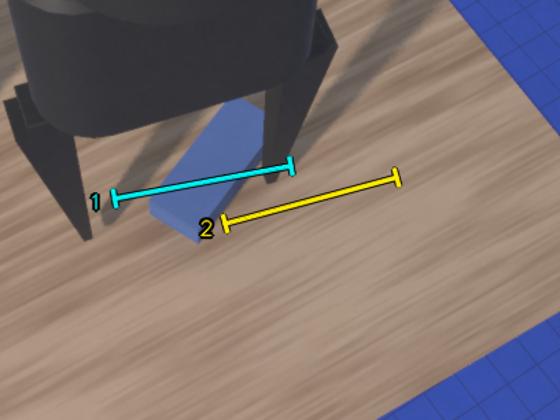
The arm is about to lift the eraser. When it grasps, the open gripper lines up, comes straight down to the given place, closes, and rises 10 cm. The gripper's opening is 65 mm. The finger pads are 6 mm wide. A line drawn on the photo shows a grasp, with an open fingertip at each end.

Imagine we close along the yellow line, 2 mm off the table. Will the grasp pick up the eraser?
No
